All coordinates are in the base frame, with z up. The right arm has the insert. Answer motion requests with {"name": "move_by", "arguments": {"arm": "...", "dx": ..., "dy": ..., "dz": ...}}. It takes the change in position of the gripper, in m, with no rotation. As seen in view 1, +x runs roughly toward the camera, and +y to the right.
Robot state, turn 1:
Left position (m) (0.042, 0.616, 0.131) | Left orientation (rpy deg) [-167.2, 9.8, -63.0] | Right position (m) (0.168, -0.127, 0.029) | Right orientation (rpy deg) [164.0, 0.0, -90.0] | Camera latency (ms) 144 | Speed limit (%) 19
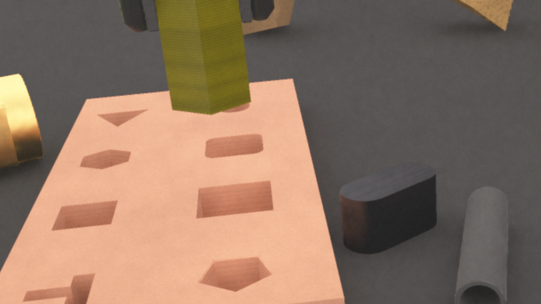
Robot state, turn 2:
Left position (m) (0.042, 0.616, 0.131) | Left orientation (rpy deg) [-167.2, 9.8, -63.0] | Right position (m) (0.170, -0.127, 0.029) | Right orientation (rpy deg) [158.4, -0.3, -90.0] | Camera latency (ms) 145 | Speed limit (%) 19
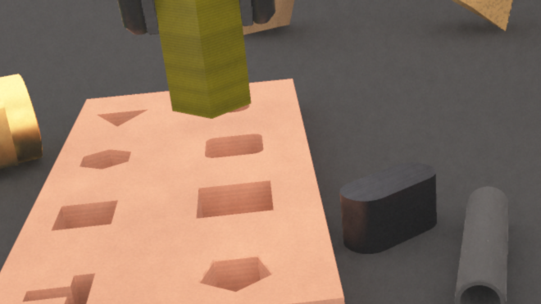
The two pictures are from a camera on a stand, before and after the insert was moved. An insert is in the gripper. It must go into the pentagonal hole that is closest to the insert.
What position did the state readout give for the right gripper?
(0.170, -0.127, 0.029)
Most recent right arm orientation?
[158.4, -0.3, -90.0]
